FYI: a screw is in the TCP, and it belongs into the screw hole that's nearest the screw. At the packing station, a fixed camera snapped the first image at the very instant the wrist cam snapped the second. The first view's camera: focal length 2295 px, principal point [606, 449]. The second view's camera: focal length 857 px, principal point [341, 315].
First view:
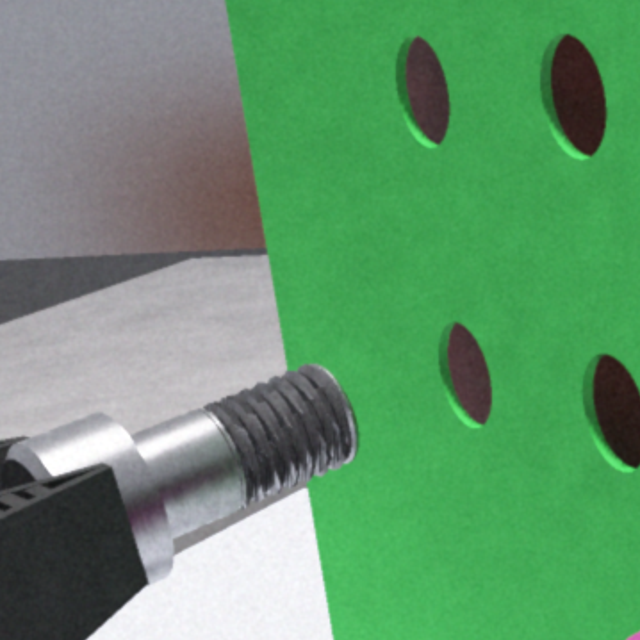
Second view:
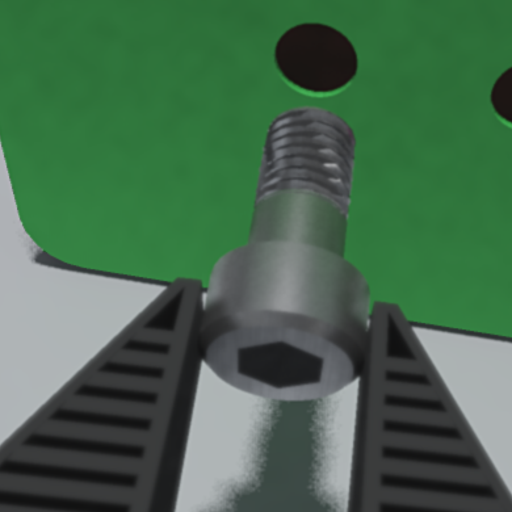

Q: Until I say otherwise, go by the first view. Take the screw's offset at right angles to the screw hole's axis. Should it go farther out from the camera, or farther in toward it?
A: Farther out from the camera, 2 mm.
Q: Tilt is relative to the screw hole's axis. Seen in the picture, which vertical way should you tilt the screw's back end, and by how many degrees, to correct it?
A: Up, 7°
